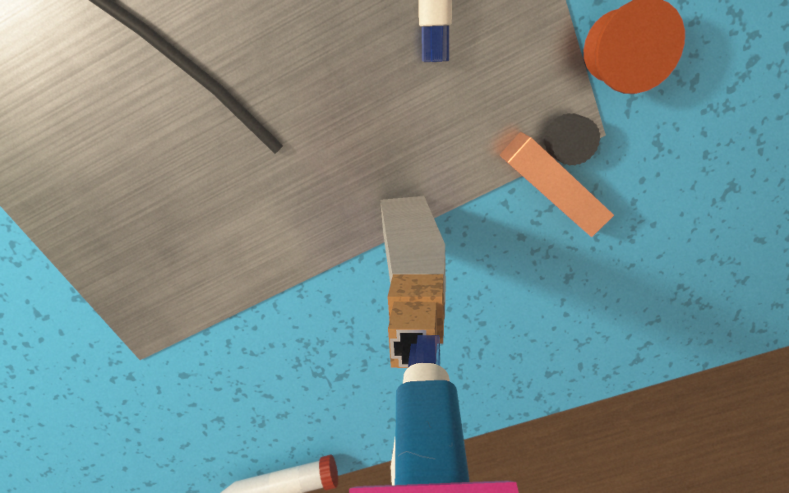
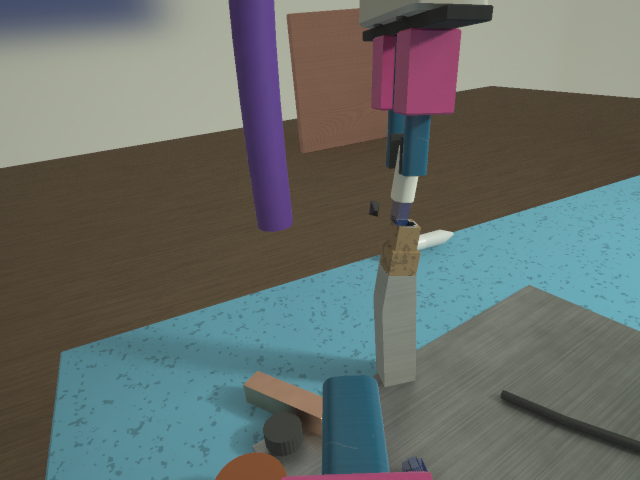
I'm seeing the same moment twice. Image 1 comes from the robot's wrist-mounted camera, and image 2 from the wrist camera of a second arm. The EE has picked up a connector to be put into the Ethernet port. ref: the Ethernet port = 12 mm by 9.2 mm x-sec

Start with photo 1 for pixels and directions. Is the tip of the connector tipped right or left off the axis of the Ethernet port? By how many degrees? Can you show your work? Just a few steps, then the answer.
Tip at (429, 350)
10 mm back along its center line: (427, 371)
If it were straight, that would be at (427, 371)
The difference has a component of 0.0 px right
At about 3.45 px/mm, that's 0.0 / 3.45 = 0.0 mm
Its tail end leans asin(0.0 / 10) = 0° that way
Final answer: 0°
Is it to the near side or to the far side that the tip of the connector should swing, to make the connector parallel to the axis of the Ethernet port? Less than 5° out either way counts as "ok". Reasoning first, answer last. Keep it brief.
If it were straight, the connector would be seen about 37° from end-on
It's seen about 37° from end-on
Its tail end leans 37 - 37 = 0°
Final answer: ok
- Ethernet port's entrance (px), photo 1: (412, 348)
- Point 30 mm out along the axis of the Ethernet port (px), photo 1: (402, 420)
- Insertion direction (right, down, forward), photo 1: [0.11, -0.41, 0.90]
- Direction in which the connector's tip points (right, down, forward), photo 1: [0.11, -0.41, 0.90]
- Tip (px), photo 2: (397, 222)
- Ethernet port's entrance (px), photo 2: (405, 223)
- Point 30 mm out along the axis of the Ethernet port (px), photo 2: (414, 176)
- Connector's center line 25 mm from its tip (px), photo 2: (404, 183)
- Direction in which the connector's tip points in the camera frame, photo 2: [-0.10, 0.92, 0.39]
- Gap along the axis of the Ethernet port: 0.2 mm
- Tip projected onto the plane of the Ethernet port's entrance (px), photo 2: (397, 222)
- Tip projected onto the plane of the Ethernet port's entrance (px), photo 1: (429, 350)
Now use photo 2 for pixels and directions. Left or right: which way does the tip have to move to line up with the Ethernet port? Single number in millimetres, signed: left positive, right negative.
-5.0
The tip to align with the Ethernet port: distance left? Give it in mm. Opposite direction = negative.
-5.0
